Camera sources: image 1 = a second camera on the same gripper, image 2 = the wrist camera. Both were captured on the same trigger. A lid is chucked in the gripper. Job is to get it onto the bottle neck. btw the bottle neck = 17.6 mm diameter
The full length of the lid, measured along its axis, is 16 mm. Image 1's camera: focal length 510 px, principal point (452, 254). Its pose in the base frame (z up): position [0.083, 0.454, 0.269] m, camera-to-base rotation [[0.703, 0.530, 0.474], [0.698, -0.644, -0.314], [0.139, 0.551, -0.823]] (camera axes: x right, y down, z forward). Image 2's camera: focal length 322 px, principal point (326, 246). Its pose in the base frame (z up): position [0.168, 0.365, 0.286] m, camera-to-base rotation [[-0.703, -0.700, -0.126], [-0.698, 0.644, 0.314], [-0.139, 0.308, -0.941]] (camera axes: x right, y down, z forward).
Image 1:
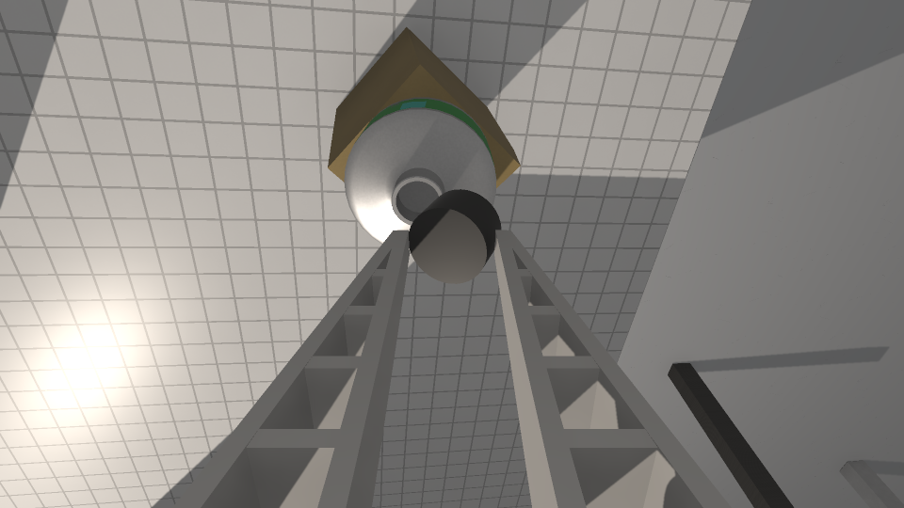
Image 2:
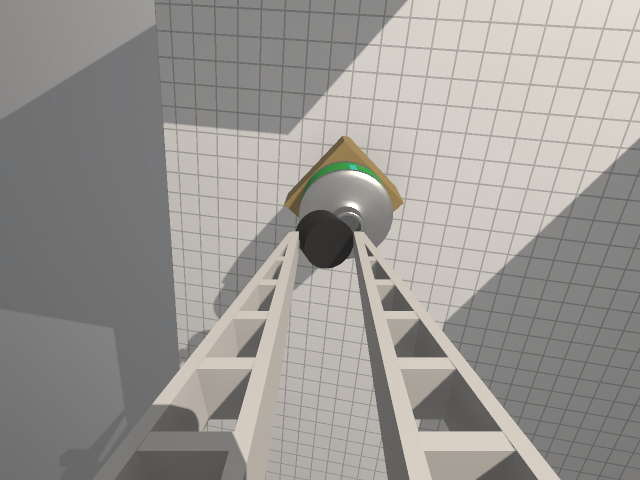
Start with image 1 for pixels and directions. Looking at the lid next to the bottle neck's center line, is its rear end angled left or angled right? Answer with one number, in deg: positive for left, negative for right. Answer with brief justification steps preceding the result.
Leading end at (464, 225)
10 mm back along its center line: (453, 239)
If it were straight, that would be at (465, 238)
The difference has a component of 11.8 px left
At about 3.44 px/mm, that's 11.8 / 3.44 = 3.4 mm
Its rear end leans asin(3.4 / 10) = 20° that way, so its leading end points right
Answer: 20
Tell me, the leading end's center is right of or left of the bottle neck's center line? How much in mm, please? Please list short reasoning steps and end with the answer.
Leading end at (464, 225), bottle neck at (417, 202)
Gap along the axis ≈ 13.0 mm
Pushed straight on, it lands at (463, 210)
Its miss has a component of 46.0 px right
Scale that way ≈ 3.04 px/mm
Offset = 46.0 / 3.04 = 15.1 mm
Answer: 15.1 mm right
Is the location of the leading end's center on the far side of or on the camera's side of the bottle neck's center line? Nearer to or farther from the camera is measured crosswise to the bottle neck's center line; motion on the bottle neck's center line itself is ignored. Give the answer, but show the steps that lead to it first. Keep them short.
Image 1: leading end at (464, 225), bottle neck at (417, 202)
Image 2: leading end at (318, 232), bottle neck at (347, 228)
Let g be the gap along the axis, d the offset away from image 1's camera, and s the offset to the right in image 1
s ≈ 15.2 mm
In image 1 it looks 4.5 mm out along the axis: 0.35 g + 0.93 d - 0.12 s = 4.5
In image 2 it looks 0.2 mm out along the axis: 0.39 g - 0.9 d - 0.21 s = 0.2
Solving: g = 13.1 mm, d = 1.9 mm
Answer: Far side
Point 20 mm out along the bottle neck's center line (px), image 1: (413, 225)
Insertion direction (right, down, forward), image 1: [0.00, -0.44, 0.90]
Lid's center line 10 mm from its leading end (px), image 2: (325, 240)
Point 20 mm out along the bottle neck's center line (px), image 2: (349, 244)
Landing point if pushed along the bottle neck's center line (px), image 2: (319, 223)
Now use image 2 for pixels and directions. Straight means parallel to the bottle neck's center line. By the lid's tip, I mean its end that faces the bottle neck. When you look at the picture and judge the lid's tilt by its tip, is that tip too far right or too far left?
The tip is too far left.
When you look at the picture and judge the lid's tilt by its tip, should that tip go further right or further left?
The tip should go further right.
